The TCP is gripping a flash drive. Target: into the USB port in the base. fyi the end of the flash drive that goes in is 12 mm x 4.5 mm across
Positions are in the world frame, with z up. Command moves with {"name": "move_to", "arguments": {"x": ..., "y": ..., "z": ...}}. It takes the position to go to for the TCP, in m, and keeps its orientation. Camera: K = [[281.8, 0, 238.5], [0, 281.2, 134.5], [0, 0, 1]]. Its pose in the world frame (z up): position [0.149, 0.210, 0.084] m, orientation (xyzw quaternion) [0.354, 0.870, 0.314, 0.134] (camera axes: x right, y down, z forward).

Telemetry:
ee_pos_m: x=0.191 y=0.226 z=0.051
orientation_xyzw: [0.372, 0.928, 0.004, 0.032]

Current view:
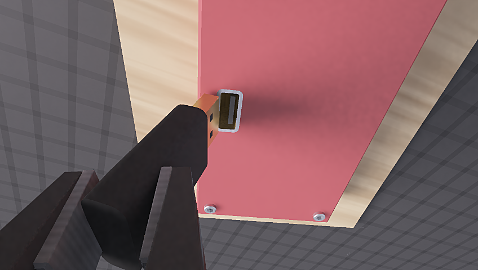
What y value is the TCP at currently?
0.226 m

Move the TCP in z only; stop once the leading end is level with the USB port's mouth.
{"name": "move_to", "arguments": {"x": 0.191, "y": 0.226, "z": 0.049}}

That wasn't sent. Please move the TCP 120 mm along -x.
{"name": "move_to", "arguments": {"x": 0.071, "y": 0.226, "z": 0.051}}
